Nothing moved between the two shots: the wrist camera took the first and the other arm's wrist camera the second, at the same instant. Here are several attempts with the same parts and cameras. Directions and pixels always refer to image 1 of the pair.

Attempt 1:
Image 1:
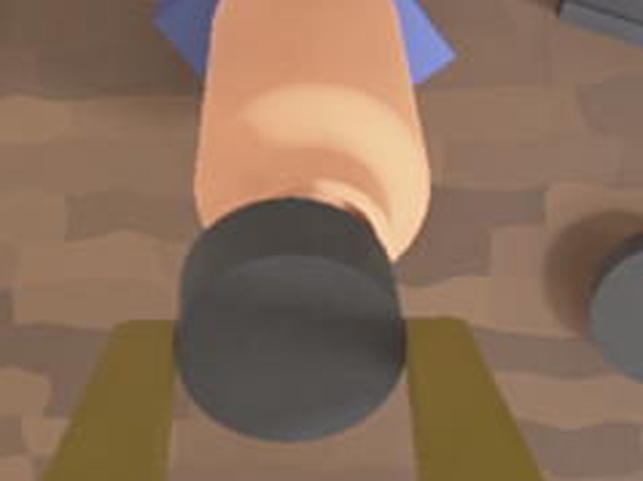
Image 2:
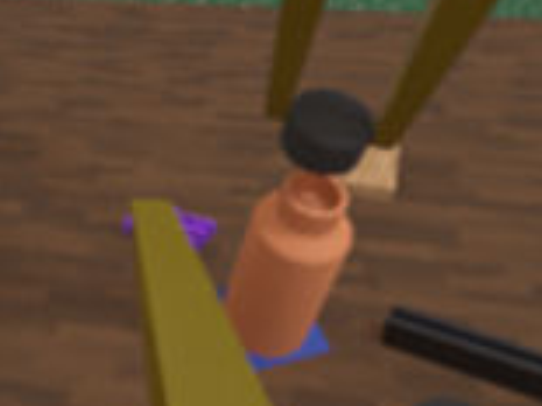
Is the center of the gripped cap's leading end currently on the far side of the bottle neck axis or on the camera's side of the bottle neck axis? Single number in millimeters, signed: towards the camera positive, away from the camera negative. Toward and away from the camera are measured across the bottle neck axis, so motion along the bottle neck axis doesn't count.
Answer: 4.0
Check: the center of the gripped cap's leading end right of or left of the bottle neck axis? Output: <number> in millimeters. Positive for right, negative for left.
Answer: -3.6
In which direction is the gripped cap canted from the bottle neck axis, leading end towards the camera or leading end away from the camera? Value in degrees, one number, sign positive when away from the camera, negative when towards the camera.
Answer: -1
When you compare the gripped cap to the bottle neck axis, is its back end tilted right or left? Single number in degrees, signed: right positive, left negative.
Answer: 2
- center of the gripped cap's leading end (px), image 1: [287, 290]
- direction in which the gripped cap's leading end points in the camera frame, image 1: [-0.05, -0.57, 0.82]

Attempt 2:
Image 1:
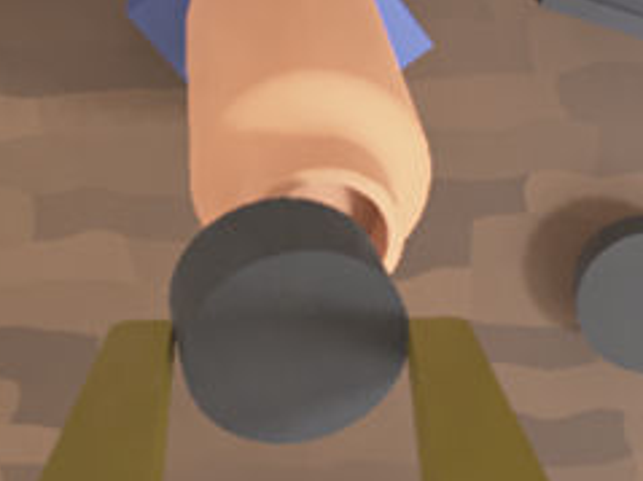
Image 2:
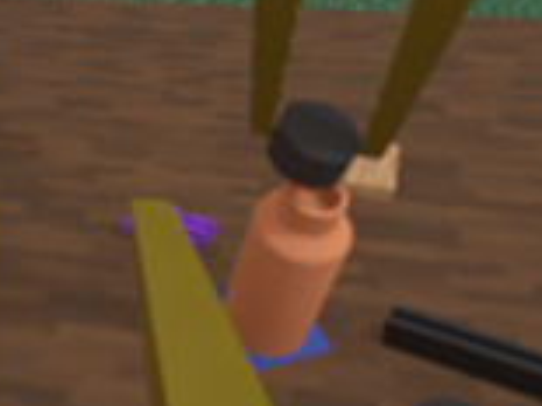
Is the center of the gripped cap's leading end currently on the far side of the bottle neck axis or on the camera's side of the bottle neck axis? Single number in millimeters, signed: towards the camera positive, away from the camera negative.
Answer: 1.5
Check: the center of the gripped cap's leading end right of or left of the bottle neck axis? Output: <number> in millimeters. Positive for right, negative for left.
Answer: -6.6
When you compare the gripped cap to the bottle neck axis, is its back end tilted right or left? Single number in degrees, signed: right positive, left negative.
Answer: 7
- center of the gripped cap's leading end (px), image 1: [276, 292]
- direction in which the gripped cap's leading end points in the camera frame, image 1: [-0.20, -0.54, 0.82]
